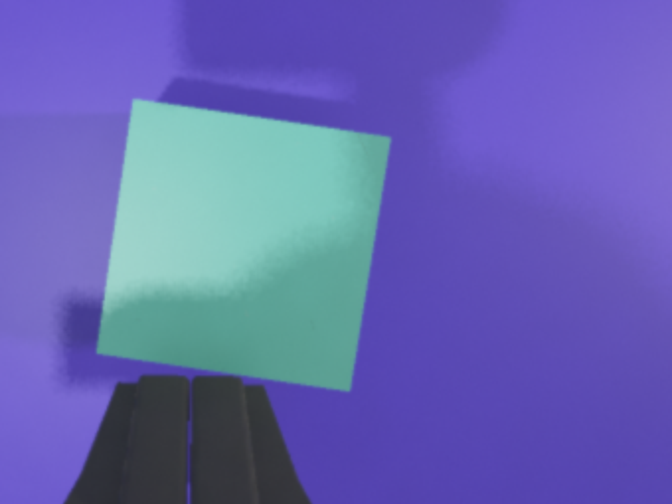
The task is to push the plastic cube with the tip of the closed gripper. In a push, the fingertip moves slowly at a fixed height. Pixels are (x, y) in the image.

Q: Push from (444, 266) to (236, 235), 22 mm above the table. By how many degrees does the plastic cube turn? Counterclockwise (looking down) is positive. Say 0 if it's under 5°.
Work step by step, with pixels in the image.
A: In the image, it goes mostly left.
The center of mass is at (235, 232).
The push's line passes through the center of mass.
Pushing left, through the center of mass, slides it with almost no turn.
Answer: 0
